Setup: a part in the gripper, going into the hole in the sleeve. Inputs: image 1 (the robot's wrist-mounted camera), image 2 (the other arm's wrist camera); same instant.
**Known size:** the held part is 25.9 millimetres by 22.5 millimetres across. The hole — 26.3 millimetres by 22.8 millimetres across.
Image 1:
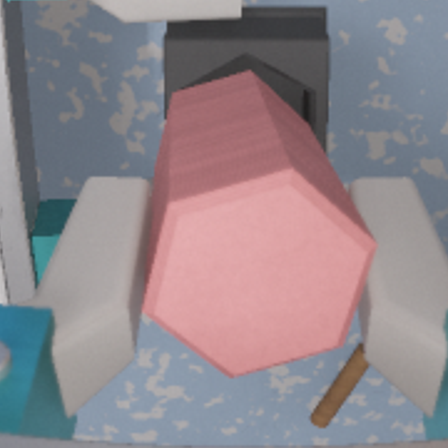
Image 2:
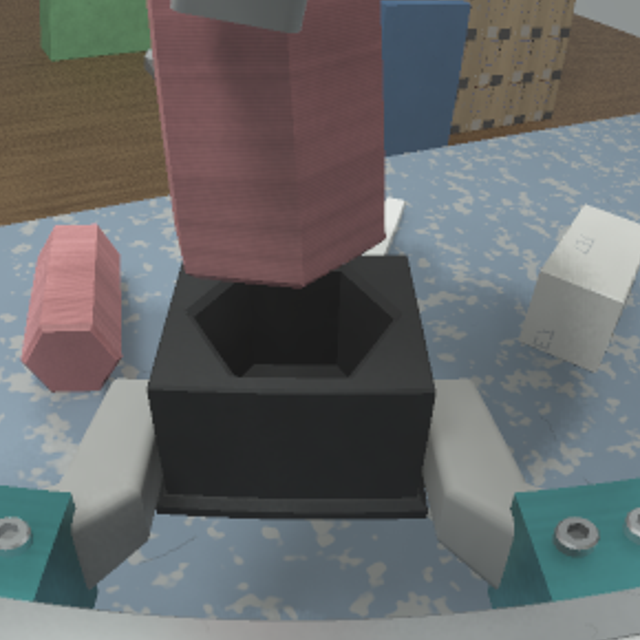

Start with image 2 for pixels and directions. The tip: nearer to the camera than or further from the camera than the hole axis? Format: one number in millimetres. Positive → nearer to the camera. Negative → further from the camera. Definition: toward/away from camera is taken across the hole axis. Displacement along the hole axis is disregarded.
2.5

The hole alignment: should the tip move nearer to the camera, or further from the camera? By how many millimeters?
further, 2.5 mm

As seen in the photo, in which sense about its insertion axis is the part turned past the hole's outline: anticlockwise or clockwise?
clockwise

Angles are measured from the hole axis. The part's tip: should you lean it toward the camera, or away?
away

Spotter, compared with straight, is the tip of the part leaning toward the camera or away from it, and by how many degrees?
Toward the camera, 5°

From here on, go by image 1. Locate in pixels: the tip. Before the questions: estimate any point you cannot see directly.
(230, 143)

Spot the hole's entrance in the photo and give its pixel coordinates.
(246, 128)

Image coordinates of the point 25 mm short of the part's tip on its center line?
(242, 198)

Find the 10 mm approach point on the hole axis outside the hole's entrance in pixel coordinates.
(246, 149)

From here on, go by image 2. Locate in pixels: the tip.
(275, 241)

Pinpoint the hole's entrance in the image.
(293, 313)

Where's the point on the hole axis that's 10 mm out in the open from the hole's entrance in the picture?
(293, 248)

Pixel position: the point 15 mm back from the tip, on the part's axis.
(266, 117)

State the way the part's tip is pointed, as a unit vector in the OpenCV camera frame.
[0.06, 0.92, 0.38]

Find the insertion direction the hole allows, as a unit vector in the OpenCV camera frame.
[0.00, 0.89, 0.46]

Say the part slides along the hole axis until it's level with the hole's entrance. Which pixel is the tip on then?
(277, 325)

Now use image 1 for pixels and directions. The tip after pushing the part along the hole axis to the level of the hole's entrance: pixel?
(232, 118)

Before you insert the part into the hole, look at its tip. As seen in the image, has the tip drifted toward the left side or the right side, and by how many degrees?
The left side, 5 degrees

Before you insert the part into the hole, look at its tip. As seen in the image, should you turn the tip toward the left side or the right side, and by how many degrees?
The right side, 5 degrees

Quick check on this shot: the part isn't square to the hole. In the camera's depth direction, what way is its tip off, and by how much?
Away from the camera, 4°

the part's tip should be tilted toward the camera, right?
yes
